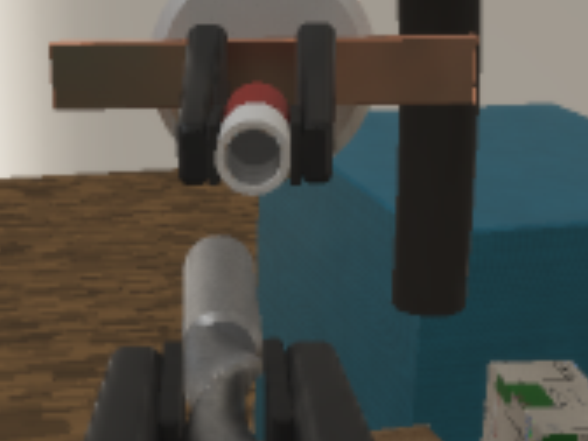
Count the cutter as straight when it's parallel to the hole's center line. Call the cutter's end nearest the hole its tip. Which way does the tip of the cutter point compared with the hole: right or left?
Left
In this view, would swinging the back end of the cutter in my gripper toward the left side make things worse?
No
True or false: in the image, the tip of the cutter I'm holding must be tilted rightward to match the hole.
True
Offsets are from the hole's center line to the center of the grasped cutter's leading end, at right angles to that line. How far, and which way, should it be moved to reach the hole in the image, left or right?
4 mm right
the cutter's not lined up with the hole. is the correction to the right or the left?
to the right
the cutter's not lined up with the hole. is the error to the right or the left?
to the left
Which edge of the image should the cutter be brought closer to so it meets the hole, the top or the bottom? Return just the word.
top
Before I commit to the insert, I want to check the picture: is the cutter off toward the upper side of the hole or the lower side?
It's off toward the lower side in the picture.
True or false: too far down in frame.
True
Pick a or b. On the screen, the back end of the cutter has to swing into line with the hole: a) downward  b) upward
b
